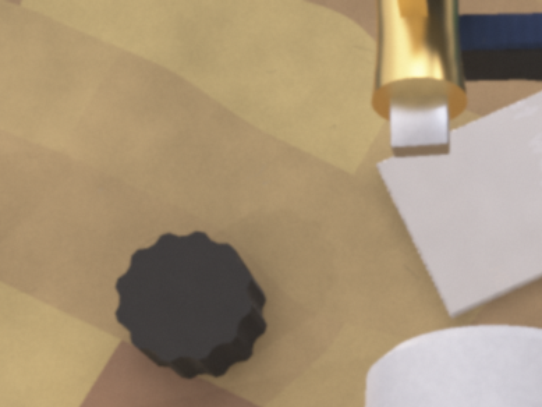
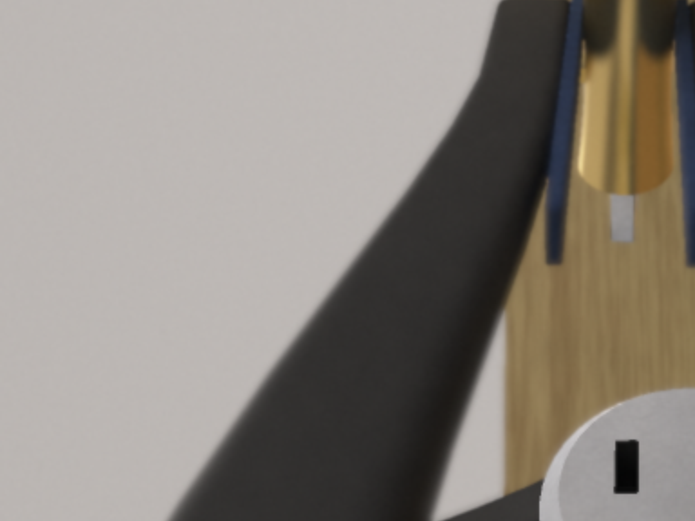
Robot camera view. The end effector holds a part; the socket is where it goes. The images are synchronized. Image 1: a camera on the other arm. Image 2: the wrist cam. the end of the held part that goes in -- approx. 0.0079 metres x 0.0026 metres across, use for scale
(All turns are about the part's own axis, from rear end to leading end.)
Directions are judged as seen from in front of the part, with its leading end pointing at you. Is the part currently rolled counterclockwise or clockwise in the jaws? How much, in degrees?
counterclockwise, 3 degrees
